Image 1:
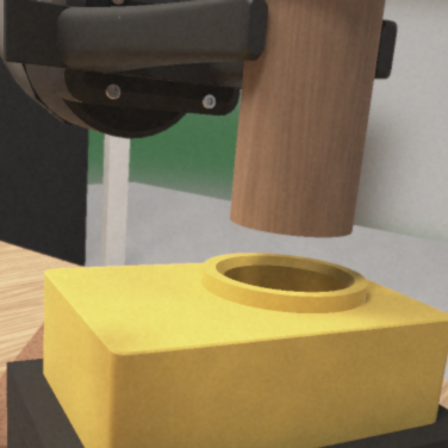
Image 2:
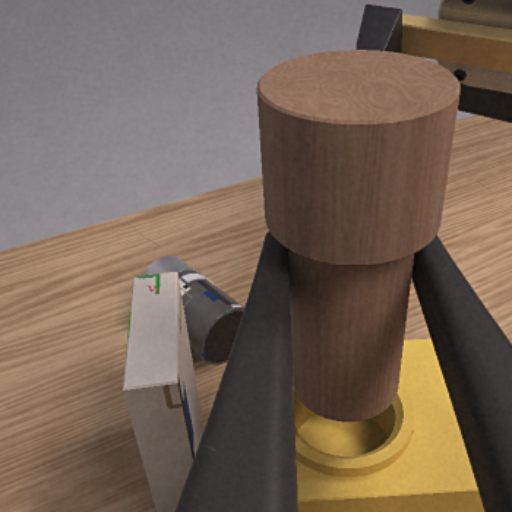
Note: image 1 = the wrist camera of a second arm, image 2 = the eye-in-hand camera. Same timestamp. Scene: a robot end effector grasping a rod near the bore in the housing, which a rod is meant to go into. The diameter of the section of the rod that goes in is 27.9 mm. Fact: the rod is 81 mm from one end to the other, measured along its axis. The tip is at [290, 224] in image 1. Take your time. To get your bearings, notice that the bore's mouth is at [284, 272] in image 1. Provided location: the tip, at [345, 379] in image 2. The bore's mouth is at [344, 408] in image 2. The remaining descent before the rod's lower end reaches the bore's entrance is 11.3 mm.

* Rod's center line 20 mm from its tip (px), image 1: [301, 134]
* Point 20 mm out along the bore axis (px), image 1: [294, 186]
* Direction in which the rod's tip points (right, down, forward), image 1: [-0.10, 0.96, 0.26]
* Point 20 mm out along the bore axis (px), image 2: [346, 357]
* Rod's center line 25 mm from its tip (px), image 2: [348, 308]
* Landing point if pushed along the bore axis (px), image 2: [343, 407]
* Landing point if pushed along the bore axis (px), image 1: [285, 272]
